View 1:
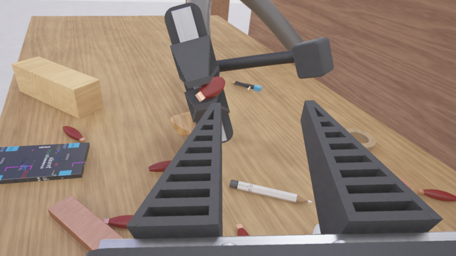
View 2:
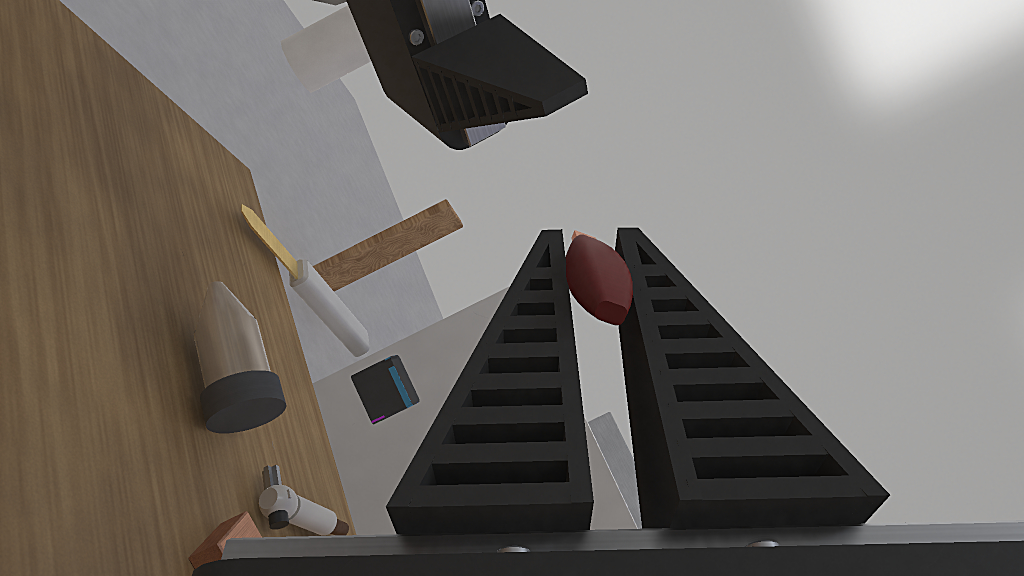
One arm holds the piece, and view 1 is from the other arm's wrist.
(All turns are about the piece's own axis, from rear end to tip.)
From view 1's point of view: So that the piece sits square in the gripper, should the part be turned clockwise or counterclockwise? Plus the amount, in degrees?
clockwise, 22.3°
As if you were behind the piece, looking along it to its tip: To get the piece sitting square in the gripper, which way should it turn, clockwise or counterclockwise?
counterclockwise
